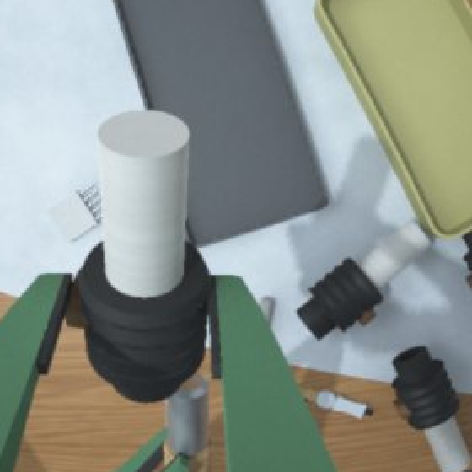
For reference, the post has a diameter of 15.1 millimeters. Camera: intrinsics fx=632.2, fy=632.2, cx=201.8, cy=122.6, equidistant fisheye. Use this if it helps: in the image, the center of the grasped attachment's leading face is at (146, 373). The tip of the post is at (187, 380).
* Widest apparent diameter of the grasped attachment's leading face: 75 px
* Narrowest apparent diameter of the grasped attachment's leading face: 59 px
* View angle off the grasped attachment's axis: 37°
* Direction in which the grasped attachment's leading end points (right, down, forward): [-0.05, 0.86, 0.51]
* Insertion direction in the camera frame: [-0.01, 0.96, 0.29]
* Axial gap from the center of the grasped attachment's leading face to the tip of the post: 6.1 mm
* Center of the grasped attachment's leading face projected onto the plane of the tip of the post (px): (147, 387)
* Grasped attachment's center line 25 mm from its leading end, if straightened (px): (143, 311)
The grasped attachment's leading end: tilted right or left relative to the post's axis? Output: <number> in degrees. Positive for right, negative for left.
-1
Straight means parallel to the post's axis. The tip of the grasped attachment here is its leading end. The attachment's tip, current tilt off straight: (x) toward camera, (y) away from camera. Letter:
y
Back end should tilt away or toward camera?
away
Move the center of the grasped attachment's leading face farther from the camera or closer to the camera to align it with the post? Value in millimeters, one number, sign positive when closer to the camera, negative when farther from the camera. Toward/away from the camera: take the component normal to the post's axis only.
-3.1
